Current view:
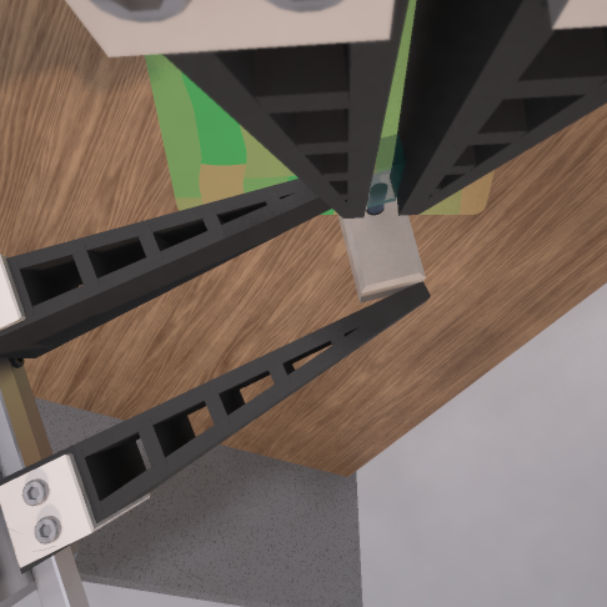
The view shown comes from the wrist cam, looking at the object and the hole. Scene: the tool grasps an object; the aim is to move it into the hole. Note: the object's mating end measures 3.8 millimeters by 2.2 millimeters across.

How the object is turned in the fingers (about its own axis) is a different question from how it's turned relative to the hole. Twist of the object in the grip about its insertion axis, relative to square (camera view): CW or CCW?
CCW
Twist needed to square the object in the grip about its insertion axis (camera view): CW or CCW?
CW
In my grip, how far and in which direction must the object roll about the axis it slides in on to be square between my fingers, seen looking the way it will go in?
11° clockwise
